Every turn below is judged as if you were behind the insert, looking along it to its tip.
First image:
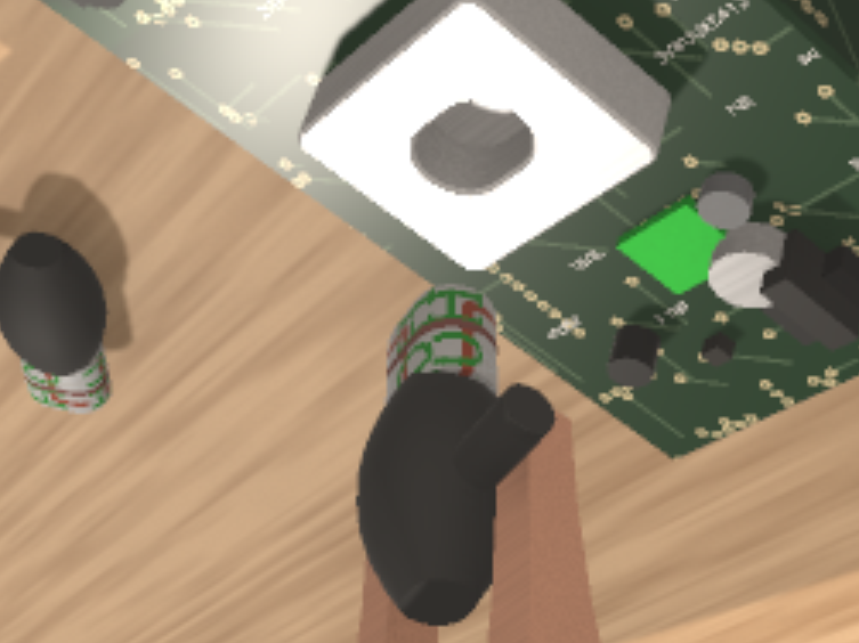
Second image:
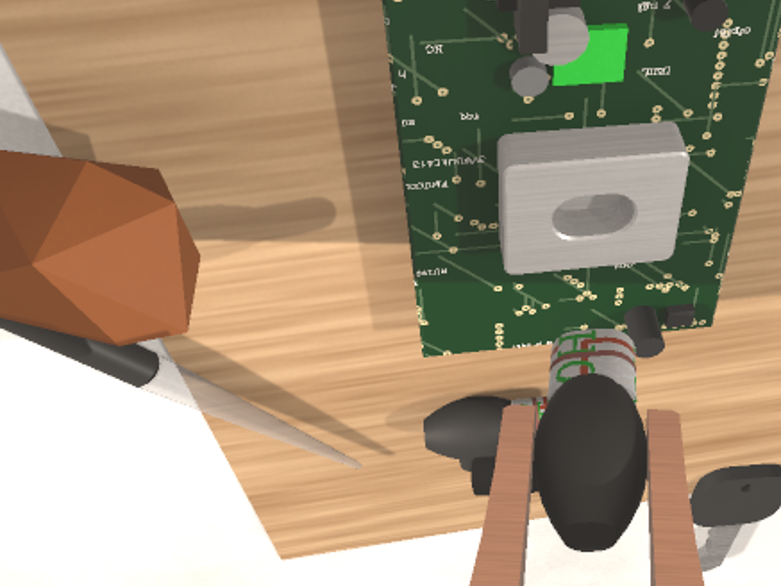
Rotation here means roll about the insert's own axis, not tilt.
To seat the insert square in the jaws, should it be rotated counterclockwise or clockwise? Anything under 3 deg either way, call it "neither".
Clockwise
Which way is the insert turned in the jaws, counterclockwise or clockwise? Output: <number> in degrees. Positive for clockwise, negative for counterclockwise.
-9
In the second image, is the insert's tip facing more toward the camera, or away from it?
Away
